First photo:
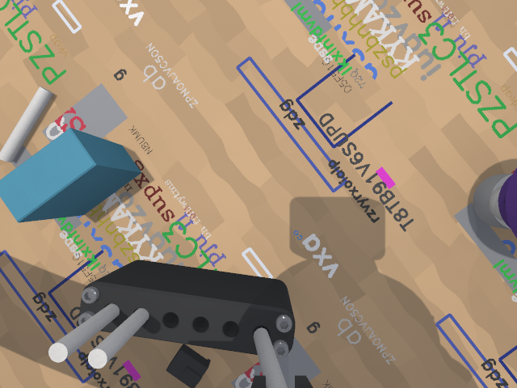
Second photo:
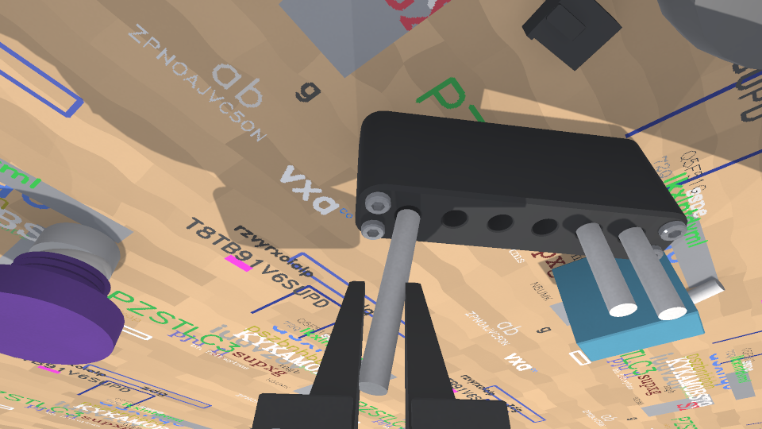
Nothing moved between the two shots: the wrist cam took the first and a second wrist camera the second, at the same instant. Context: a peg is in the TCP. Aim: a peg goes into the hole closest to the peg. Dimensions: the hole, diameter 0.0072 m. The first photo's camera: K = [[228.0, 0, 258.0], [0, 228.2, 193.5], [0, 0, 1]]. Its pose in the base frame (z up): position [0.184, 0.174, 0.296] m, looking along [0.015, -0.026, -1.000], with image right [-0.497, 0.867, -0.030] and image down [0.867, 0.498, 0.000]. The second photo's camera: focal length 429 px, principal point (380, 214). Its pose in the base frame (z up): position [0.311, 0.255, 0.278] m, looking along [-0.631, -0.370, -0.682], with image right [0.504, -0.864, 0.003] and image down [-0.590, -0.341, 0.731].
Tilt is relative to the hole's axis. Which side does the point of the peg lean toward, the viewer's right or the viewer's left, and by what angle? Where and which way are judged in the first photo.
The viewer's left, 12°
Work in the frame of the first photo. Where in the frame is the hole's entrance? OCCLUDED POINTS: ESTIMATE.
(261, 334)
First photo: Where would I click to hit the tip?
(260, 335)
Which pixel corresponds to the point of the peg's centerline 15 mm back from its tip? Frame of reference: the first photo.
(268, 359)
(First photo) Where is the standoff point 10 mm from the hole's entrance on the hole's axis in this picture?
(260, 349)
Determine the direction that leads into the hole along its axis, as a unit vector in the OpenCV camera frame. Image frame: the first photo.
[0.03, 0.00, 1.00]
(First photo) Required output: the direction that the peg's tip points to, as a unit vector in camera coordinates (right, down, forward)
[-0.17, 0.00, 0.99]
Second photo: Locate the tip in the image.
(408, 217)
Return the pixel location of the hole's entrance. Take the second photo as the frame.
(408, 215)
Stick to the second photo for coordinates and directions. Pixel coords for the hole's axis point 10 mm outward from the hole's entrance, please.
(409, 242)
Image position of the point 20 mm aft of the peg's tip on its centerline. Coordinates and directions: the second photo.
(396, 275)
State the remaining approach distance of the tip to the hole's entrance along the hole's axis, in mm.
1 mm
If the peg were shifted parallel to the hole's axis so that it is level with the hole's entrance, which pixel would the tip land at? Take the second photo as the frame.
(408, 215)
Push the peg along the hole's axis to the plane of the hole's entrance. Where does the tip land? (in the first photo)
(260, 334)
